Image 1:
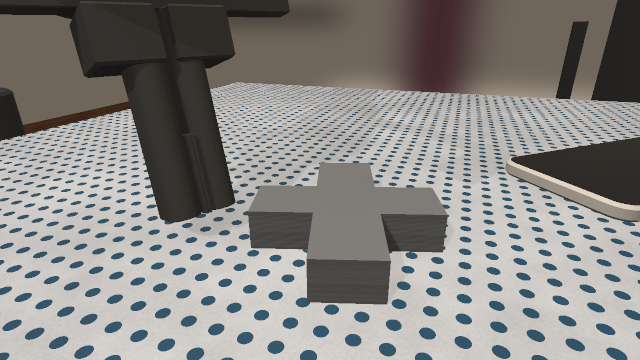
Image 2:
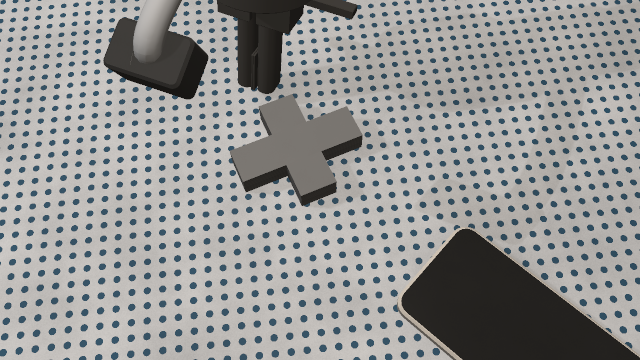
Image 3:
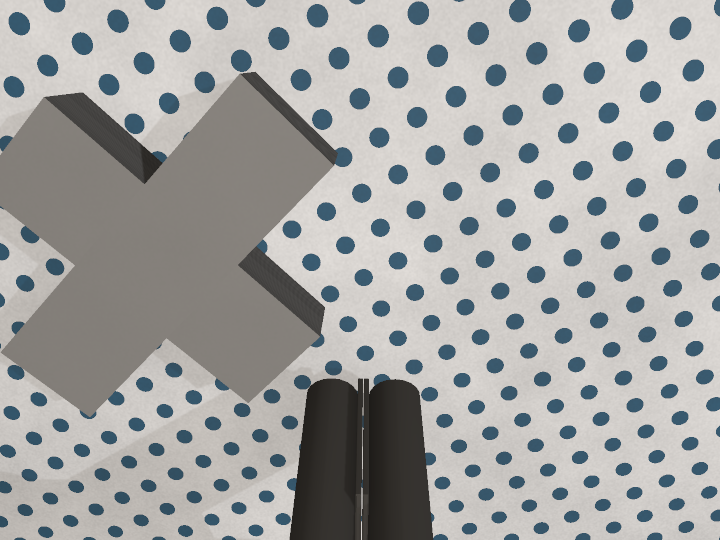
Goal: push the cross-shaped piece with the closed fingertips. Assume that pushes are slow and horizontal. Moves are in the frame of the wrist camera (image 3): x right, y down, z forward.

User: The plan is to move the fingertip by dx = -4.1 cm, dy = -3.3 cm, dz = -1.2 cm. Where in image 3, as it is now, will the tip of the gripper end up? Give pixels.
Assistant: (185, 276)

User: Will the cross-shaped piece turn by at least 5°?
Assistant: No
